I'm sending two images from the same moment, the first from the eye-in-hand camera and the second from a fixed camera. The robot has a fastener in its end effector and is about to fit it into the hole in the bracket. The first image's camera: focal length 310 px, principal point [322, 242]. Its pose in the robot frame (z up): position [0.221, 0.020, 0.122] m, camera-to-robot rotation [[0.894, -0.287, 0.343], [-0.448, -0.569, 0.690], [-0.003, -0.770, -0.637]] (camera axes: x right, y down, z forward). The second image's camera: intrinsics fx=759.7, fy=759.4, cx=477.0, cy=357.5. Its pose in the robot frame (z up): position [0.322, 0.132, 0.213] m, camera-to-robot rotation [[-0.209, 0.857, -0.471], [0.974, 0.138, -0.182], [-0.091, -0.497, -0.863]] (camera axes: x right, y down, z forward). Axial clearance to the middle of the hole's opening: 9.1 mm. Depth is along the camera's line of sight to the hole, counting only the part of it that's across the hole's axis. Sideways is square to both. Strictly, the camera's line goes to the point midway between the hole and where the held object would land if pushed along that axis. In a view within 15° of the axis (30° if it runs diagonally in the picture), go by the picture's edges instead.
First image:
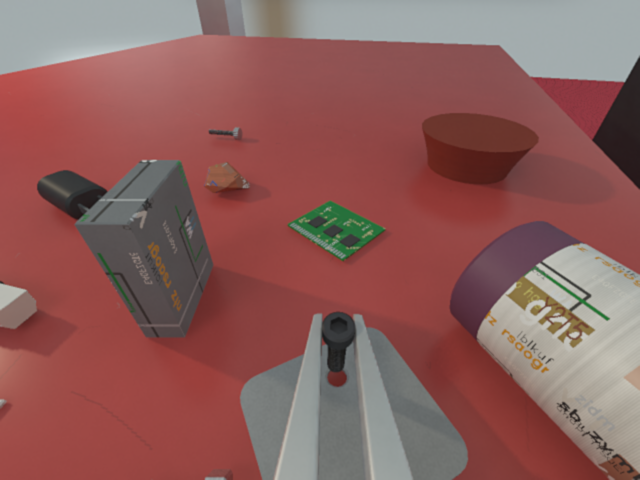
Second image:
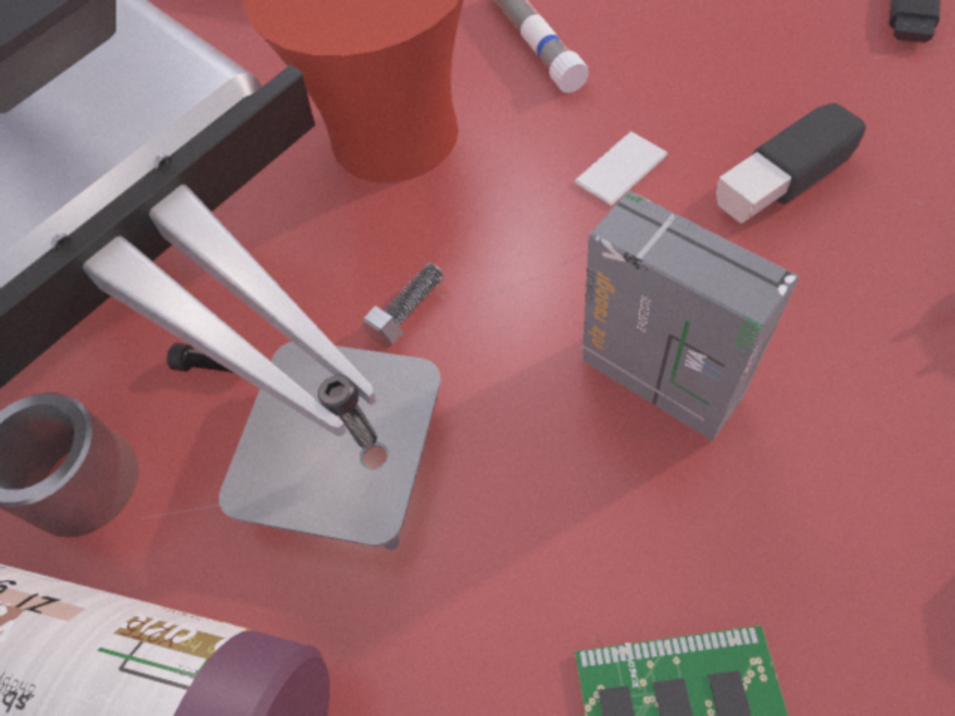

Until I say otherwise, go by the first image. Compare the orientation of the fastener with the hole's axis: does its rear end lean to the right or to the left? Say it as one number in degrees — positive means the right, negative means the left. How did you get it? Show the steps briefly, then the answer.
Tip at [335, 364]
20 mm back along its center line: [337, 336]
If it were straight, that would be at [337, 328]
The difference has a component of 0.9 px to the right
At about 3.43 px/mm, that's 0.9 / 3.43 = 0.3 mm
Its rear end leans asin(0.3 / 20) = 1° that way, so its tip points to the left
Answer: +1

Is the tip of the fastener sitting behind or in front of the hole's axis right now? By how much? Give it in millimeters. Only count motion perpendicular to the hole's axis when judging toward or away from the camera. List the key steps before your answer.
The first image: tip at [335, 364], hole at [337, 375]
The second image: tip at [367, 439], hole at [374, 455]
Let g be the gap along the axis, d the offset away from the first image's camera, and s the offset to the right in the first image
s ≈ -0.7 mm
In the first image it looks 3.6 mm out along the axis: 0.46 g + 0.89 d + 0.01 s = 3.6
In the second image it looks 4.8 mm out along the axis: 0.44 g - 0.86 d - 0.26 s = 4.8
Solving: g = 9.2 mm, d = -0.7 mm
Answer: In front, 0.7 mm

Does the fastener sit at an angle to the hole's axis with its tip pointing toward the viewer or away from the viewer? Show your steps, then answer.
Tip at [335, 364]
20 mm back along its center line: [337, 336]
If it were straight, that would be at [337, 328]
The difference has a component of 7.3 px toward the viewer
At about 2.94 px/mm, that's 7.3 / 2.94 = 2.5 mm
Its rear end leans asin(2.5 / 20) = 7° that way, so its tip points away from the viewer
Answer: Away
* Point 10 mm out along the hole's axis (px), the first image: [338, 361]
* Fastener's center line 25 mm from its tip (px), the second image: [336, 392]
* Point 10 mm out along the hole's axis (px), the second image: [366, 441]
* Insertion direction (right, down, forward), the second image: [0.09, 0.50, 0.86]
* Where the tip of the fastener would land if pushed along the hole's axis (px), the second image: [374, 452]
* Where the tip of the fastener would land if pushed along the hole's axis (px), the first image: [335, 377]
